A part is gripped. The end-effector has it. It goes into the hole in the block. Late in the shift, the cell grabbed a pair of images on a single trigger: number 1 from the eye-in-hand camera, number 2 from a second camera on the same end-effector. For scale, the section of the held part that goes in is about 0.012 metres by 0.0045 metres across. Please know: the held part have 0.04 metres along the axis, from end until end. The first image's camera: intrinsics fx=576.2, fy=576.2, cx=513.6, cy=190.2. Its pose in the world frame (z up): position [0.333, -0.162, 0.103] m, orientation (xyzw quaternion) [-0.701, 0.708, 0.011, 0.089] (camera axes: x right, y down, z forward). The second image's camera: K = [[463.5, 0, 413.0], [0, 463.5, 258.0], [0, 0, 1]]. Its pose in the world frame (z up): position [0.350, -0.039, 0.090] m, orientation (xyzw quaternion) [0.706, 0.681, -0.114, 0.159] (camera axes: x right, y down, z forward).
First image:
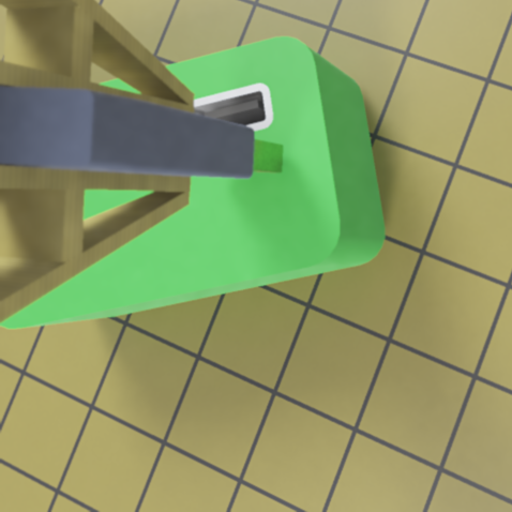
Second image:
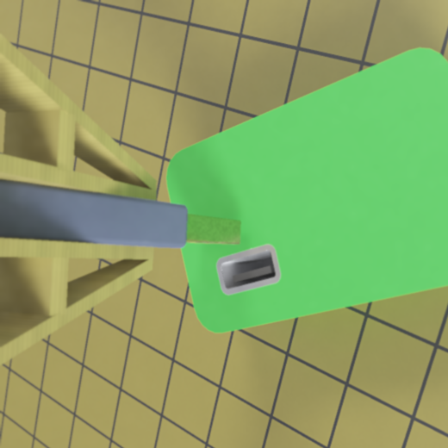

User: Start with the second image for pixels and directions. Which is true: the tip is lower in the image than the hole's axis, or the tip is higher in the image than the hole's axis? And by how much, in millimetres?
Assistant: Higher, 8 mm
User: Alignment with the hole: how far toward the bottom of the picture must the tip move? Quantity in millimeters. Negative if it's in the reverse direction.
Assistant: 8
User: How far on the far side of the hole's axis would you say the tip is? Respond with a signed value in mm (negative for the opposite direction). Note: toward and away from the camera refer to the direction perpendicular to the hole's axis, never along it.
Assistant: 4
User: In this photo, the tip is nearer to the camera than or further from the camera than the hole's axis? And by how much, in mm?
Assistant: Further, 4 mm
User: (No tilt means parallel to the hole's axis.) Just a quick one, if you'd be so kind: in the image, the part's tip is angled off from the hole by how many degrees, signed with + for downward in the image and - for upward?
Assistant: +6°
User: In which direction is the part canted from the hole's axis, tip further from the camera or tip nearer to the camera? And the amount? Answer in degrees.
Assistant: Nearer, 6 degrees
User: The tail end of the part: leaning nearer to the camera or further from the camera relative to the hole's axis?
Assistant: Further
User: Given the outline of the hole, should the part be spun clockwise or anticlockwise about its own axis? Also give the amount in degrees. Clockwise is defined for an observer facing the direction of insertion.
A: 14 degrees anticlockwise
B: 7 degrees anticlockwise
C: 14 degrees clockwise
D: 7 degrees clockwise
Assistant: A
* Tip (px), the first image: [245, 157]
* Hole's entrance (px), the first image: [228, 114]
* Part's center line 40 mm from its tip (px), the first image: [14, 125]
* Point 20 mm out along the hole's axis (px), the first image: [130, 76]
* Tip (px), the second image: [219, 232]
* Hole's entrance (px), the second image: [247, 270]
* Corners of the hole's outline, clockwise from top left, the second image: [220, 263], [270, 249], [276, 276], [226, 289]
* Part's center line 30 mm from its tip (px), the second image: [32, 214]
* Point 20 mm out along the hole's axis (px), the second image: [155, 282]
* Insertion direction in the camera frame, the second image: [0.38, -0.07, 0.92]
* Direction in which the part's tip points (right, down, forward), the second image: [0.47, 0.03, 0.88]
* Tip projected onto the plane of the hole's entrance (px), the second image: [226, 232]
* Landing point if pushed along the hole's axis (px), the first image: [252, 159]
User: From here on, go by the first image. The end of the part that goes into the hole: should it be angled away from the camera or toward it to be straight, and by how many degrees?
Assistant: Toward the camera, 7°
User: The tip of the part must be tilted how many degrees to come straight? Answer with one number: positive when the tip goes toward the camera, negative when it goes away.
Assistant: +7°
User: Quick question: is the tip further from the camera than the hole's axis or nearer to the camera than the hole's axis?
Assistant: Nearer
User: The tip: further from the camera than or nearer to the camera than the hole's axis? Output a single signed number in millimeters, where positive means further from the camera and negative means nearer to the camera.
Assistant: -7
